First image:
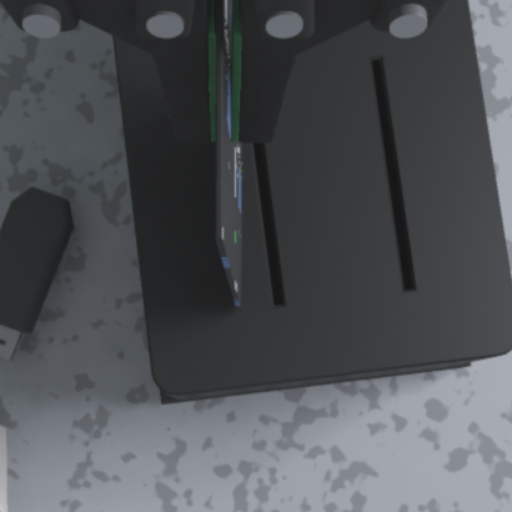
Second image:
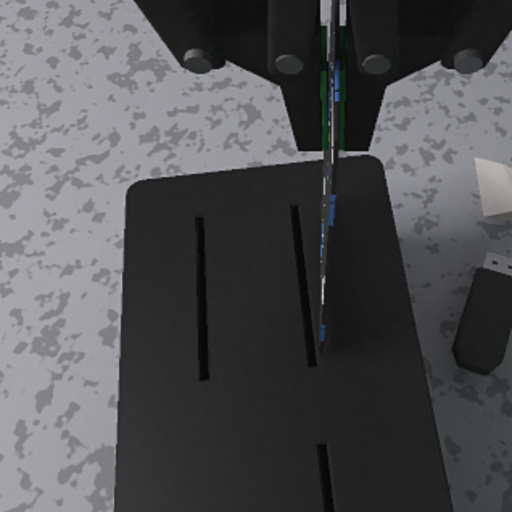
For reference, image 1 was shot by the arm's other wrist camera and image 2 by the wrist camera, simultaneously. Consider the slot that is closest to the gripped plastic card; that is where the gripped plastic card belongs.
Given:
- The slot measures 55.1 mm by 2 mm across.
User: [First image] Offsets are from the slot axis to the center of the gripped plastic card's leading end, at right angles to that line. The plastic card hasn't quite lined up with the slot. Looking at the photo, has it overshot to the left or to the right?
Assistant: It has overshot to the left.

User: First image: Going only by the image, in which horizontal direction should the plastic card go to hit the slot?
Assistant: Rightward

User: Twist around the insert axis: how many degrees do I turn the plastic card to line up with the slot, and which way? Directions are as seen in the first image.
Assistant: 7°, counterclockwise

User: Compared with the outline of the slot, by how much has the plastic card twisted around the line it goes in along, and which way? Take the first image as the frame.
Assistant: Clockwise, 7°.

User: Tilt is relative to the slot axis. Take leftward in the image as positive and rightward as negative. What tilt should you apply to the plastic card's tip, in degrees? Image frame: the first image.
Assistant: 4°

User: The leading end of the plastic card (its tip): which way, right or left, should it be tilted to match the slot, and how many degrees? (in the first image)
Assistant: Left, 4°

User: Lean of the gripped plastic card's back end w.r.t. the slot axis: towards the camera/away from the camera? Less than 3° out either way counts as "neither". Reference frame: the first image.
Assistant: neither

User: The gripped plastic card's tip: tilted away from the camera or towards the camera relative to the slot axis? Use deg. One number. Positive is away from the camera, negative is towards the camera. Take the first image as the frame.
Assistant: +2

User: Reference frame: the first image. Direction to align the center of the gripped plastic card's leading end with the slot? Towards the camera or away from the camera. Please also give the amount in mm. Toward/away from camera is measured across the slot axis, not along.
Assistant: 2.9 mm away

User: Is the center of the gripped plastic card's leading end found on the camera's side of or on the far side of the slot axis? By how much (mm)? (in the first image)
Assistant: 2.9 mm to the camera's side
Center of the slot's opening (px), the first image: (263, 187)
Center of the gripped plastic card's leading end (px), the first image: (239, 192)
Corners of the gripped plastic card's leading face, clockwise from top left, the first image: (237, 83), (241, 83), (241, 304), (237, 304)
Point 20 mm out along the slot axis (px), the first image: (269, 161)
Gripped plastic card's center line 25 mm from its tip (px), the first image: (235, 162)
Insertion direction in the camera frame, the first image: [-0.02, 0.09, 1.00]
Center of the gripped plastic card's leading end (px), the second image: (322, 271)
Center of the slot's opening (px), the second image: (303, 279)
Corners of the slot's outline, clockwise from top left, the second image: (291, 206), (298, 205), (316, 363), (309, 364)
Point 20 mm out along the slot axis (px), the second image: (298, 243)
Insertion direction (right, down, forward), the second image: [0.02, 0.47, 0.88]
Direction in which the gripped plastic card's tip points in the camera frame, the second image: [-0.05, 0.48, 0.87]
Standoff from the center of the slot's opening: 1.7 mm
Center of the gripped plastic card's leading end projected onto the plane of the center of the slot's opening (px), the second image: (322, 274)
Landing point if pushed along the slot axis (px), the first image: (239, 194)

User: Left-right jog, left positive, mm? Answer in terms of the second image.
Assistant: 5.7 mm

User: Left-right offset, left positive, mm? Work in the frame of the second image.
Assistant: -5.7 mm
